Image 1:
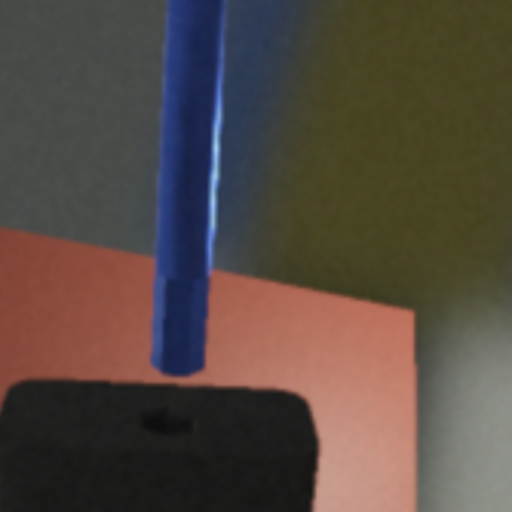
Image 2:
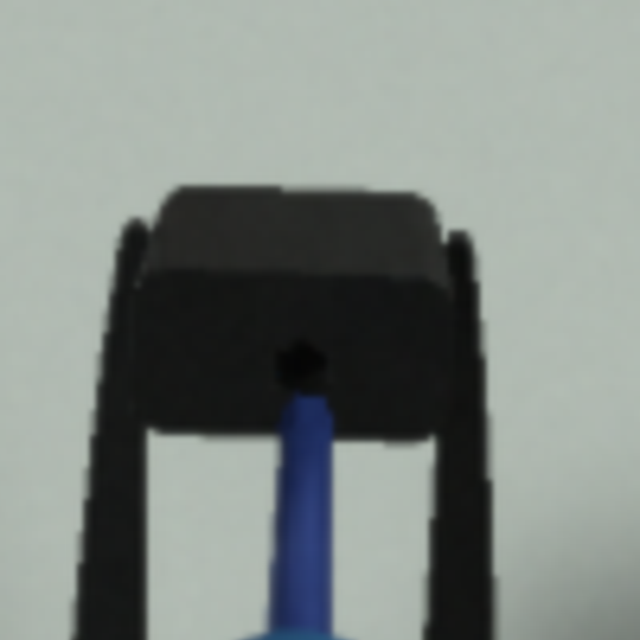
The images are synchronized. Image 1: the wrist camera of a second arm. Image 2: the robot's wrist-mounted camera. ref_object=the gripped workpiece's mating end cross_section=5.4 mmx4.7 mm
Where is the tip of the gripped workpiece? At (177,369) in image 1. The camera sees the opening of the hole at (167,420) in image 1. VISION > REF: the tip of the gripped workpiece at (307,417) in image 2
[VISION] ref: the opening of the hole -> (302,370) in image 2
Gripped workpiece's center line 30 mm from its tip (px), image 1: (193,63)
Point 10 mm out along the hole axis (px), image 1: (172,329)
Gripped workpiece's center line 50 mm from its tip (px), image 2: (300,607)
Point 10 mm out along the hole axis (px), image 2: (300,399)
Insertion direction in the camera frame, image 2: [0.00, -0.37, 0.93]
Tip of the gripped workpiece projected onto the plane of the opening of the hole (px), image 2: (307,397)
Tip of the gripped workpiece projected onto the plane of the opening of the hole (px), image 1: (174,432)

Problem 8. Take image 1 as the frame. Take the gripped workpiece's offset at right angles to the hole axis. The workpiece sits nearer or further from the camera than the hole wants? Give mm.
Nearer, 2.8 mm.

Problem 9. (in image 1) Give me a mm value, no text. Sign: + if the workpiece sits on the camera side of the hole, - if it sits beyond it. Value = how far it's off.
2.8

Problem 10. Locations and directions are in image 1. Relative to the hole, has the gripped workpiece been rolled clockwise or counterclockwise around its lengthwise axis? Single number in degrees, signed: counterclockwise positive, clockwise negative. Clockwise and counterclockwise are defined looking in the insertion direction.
23

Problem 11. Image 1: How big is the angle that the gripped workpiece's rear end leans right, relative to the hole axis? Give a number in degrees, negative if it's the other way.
0

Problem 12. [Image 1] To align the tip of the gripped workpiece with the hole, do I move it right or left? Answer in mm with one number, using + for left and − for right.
0.7

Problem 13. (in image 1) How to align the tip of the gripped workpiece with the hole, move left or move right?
Left

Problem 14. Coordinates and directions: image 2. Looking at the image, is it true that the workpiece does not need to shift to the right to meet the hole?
Yes
